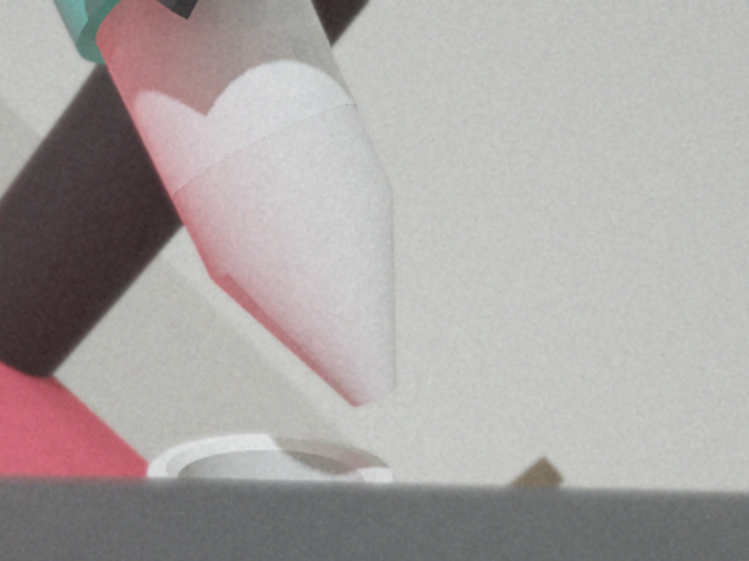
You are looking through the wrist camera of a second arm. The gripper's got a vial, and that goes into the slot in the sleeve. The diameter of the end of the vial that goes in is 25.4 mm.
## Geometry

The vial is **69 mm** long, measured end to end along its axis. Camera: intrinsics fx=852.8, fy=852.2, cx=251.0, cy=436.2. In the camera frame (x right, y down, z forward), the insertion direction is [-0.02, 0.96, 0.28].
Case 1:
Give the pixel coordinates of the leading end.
(374, 396)
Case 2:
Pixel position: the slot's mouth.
(271, 467)
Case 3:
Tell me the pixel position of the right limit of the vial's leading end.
(396, 386)
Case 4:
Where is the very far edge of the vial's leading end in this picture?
(373, 392)
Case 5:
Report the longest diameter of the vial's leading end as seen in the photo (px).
49 px
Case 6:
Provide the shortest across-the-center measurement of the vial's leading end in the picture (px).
8 px
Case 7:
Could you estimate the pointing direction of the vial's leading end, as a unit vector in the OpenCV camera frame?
[0.43, 0.89, 0.16]
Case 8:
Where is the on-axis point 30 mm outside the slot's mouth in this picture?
(276, 249)
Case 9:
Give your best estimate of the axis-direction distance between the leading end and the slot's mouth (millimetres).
12 mm
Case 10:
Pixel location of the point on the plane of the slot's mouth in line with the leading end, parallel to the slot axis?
(369, 480)
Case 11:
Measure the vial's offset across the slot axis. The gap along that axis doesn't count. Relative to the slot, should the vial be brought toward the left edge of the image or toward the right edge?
It should be brought toward the left edge.
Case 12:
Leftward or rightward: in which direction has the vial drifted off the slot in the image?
Rightward
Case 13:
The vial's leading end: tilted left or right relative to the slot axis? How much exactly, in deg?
right, 27 degrees
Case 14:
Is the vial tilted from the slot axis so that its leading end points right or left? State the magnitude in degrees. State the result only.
right, 27 degrees
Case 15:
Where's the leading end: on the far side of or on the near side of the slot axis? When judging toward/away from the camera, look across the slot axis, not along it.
near side
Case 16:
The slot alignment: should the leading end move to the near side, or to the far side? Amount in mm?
far side, 4 mm
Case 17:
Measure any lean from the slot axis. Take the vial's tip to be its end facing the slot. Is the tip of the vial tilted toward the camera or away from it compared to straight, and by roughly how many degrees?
Toward the camera, 4°
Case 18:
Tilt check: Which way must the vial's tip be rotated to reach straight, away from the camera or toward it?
The tip must be rotated 4° away from the camera.
